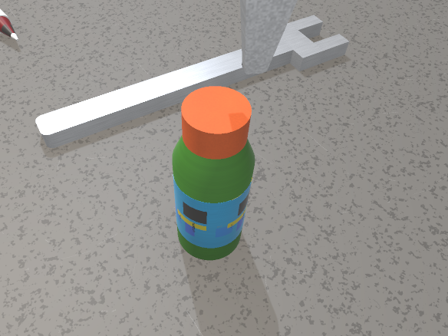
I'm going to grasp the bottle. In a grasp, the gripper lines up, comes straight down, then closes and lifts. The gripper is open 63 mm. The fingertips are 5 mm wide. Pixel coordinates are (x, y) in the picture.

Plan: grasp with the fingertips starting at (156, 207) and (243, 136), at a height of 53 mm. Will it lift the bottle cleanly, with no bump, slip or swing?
Yes.
